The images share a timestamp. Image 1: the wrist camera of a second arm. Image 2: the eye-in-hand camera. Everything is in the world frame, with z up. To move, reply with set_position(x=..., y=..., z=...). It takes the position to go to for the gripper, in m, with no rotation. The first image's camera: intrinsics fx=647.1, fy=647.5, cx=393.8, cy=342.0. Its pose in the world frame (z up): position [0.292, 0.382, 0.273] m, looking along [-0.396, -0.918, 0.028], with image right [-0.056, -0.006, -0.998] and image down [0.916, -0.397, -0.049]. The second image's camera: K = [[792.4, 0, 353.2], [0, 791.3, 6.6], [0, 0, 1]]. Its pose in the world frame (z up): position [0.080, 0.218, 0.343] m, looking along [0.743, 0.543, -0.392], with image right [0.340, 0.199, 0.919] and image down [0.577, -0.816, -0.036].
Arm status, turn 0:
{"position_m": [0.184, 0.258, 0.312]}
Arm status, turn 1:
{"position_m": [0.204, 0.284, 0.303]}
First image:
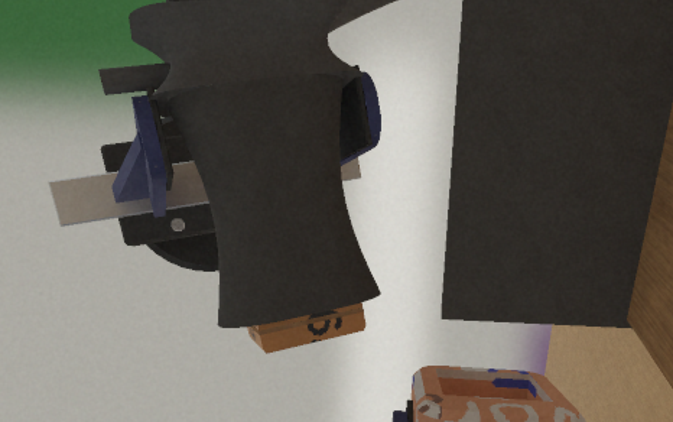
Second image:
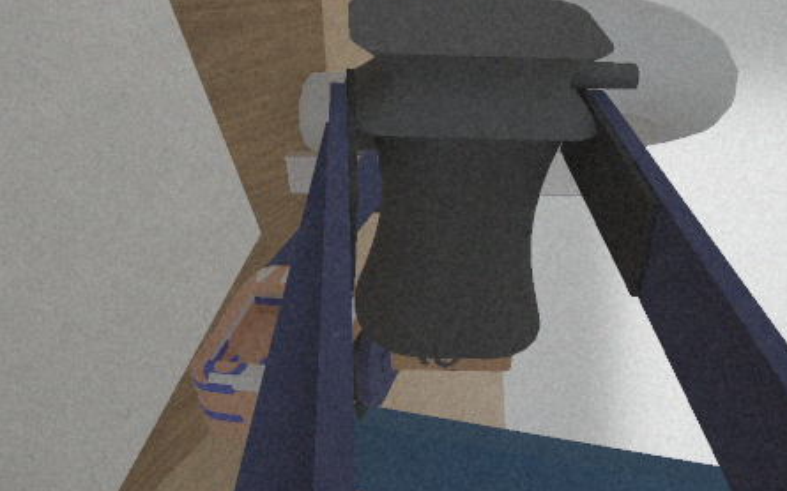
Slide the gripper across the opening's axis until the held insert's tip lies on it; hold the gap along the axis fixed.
set_position(x=0.206, y=0.286, z=0.263)
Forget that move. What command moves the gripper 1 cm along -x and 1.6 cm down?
set_position(x=0.194, y=0.284, z=0.287)
